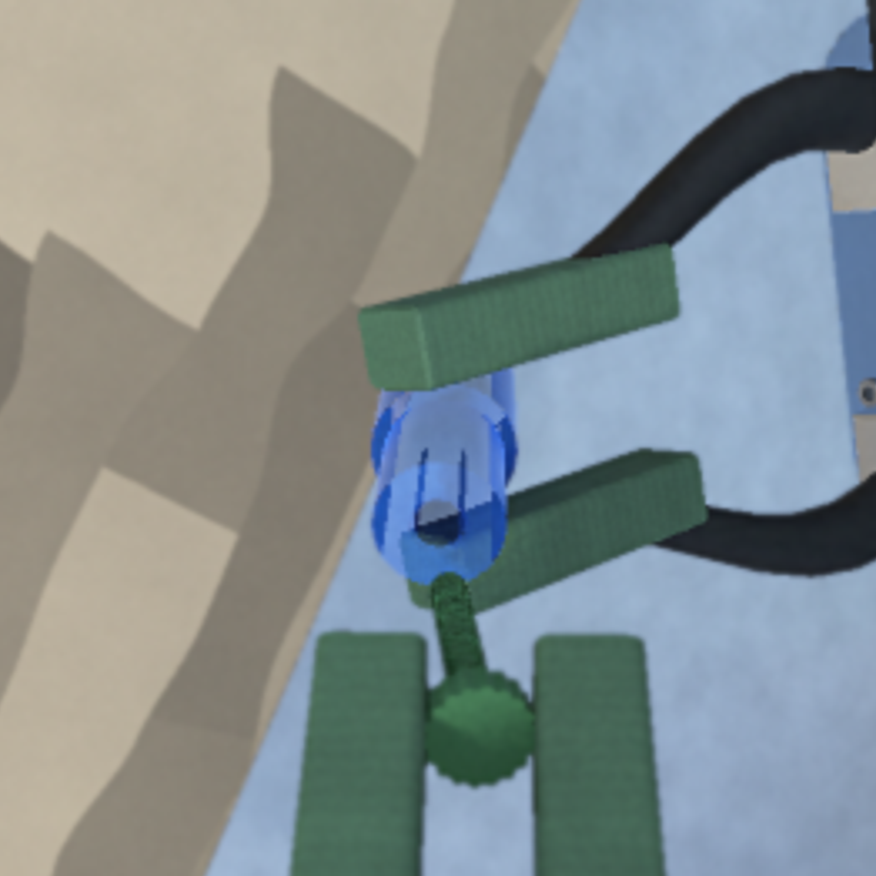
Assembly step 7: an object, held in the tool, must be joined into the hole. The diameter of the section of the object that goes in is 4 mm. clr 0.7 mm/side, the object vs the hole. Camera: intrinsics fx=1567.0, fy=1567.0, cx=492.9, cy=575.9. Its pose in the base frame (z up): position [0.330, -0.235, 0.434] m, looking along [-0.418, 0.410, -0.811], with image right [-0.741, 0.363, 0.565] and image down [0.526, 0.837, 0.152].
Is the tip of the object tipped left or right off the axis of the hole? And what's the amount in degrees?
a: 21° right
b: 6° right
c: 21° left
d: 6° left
d
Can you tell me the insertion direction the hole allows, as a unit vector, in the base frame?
[-0.61, 0.00, -0.80]
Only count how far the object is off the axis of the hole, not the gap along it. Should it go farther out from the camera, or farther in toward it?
Farther in toward the camera, 2 mm.
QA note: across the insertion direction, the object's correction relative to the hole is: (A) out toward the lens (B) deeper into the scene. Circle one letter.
A
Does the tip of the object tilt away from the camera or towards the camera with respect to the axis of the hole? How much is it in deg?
Away, 2°
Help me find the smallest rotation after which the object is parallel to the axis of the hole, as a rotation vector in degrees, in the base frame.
[1, 7, 0]
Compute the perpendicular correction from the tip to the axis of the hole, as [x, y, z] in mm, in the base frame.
[0.3, -2.3, -0.2]
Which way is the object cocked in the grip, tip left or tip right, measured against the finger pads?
Left
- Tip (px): [448, 588]
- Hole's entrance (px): [439, 525]
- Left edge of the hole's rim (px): [413, 524]
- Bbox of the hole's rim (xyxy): [413, 502, 464, 548]
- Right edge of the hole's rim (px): [464, 527]
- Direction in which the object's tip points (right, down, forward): [-0.12, -0.41, 0.91]
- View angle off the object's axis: 25°
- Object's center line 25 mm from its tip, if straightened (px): [440, 720]
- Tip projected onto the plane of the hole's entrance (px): [450, 543]
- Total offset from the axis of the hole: 2 mm
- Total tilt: 7°
